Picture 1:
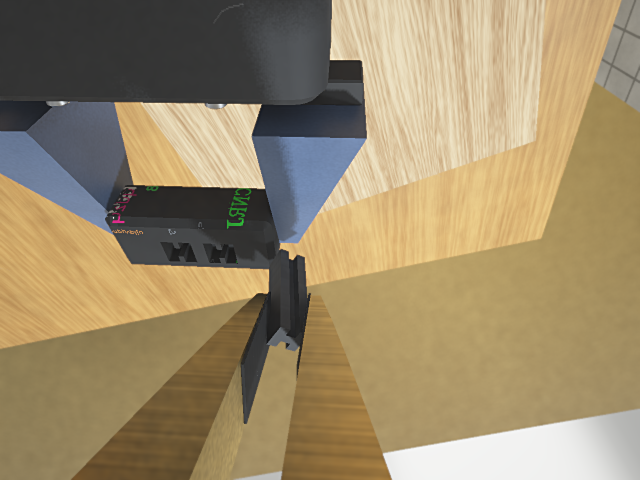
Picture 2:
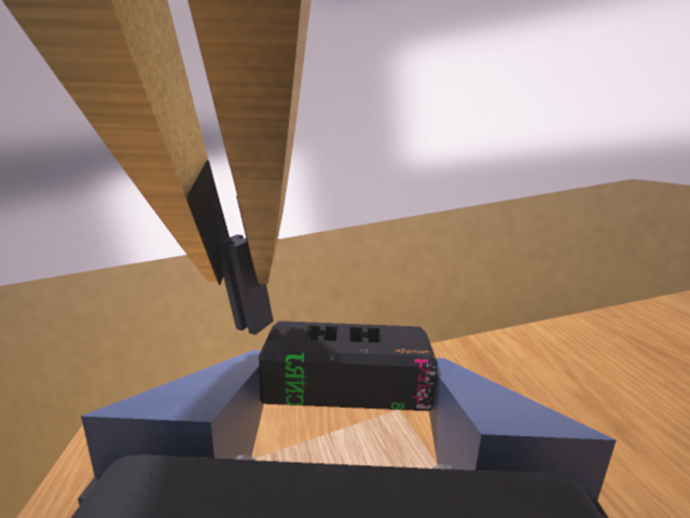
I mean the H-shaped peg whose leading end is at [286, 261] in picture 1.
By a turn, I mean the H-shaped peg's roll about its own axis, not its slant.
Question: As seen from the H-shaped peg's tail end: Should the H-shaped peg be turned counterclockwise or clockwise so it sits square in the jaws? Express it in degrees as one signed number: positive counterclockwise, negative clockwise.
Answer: 30
